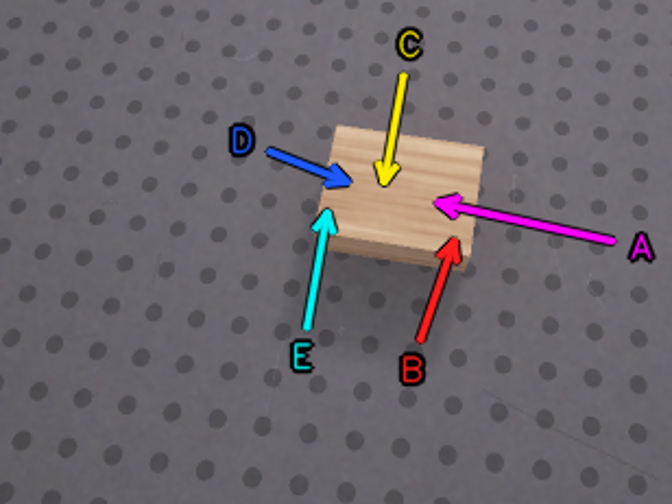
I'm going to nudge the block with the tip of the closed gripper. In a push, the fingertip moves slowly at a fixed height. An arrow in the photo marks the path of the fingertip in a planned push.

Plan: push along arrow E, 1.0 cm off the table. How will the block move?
It slides, and turns clockwise by about 25° (seen from above).
